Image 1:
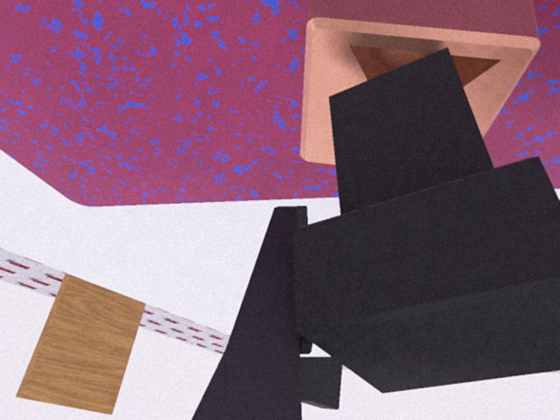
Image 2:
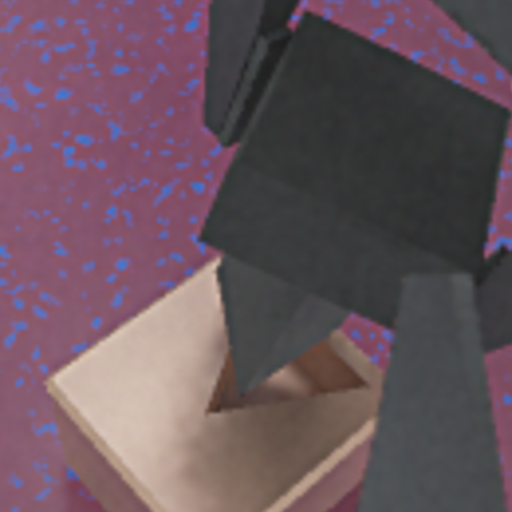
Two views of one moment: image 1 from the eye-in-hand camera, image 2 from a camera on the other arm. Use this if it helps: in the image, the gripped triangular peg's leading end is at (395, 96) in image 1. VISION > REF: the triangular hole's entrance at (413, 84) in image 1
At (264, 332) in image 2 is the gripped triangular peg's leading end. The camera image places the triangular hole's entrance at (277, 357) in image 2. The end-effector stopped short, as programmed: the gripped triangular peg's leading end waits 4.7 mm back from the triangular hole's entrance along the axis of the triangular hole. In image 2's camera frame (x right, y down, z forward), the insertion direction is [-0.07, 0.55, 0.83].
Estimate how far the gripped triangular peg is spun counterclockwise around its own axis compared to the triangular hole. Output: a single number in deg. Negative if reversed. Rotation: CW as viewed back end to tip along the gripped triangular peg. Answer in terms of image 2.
29
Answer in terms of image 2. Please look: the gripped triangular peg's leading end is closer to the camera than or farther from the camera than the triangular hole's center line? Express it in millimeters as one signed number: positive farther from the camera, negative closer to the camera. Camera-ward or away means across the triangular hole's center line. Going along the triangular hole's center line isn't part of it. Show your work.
Image 2: tip at (264, 332), triangular hole at (277, 357)
Image 1: tip at (395, 96), triangular hole at (413, 84)
Let g be the gap along the axis, d the offset away from image 2's camera, and s the offset to the right in image 2
s ≈ -3.8 mm
In image 2 it looks 4.5 mm out along the axis: 0.49 g + 0.87 d + 0.02 s = 4.5
In image 1 it looks 2.7 mm out along the axis: 0.71 g - 0.65 d - 0.28 s = 2.7
Solving: g = 4.7 mm, d = 2.6 mm
Final answer: 2.6
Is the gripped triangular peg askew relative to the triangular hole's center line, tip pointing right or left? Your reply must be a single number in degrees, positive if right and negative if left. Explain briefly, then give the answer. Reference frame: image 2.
Tip at (264, 332)
50 mm back along its center line: (350, 193)
If it were straight, that would be at (291, 181)
The difference has a component of 60.3 px right
At about 5.95 px/mm, that's 60.3 / 5.95 = 10.1 mm
Its back end leans asin(10.1 / 50) = 12° that way, so its tip points left
Final answer: -12
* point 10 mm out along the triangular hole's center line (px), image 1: (413, 113)
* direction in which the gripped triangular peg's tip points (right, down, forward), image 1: [0.00, -0.80, 0.59]
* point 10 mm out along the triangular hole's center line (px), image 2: (282, 333)
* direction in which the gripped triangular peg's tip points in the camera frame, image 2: [-0.27, 0.51, 0.82]
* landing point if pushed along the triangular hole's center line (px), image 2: (262, 343)
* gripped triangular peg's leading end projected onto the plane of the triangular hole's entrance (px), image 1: (395, 82)
